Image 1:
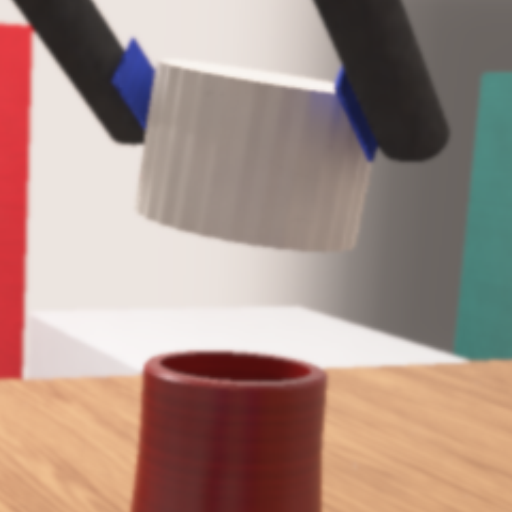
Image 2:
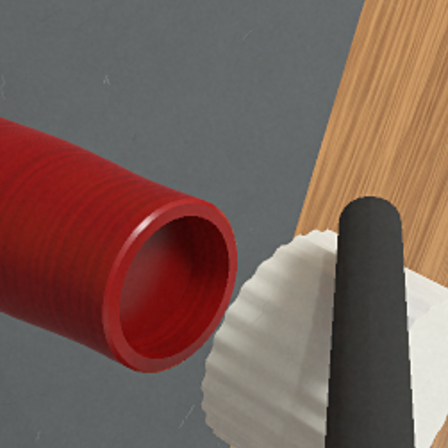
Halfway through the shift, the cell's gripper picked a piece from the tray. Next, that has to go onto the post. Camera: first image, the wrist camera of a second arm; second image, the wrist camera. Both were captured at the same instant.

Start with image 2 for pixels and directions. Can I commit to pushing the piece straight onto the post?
Not yet. Swing the piece's tail end 6° up in the image and 5° toward the camera, pivoting on its leading end. Then guide it straight on.
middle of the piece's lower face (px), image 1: (244, 225)
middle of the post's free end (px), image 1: (234, 366)
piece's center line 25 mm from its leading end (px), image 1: (269, 81)
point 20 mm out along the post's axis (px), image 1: (242, 255)
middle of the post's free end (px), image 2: (177, 288)
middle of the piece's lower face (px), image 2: (283, 336)
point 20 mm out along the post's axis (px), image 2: (260, 324)
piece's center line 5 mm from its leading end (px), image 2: (306, 349)
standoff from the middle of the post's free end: 0.0253 m
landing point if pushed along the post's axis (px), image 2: (176, 289)
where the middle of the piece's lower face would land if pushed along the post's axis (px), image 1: (235, 366)
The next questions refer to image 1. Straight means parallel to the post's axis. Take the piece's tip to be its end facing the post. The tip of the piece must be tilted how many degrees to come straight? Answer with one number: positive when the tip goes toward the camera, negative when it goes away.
+4°
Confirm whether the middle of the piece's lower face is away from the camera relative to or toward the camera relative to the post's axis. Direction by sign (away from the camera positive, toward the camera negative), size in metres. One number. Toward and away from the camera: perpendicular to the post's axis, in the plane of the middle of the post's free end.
-0.0003
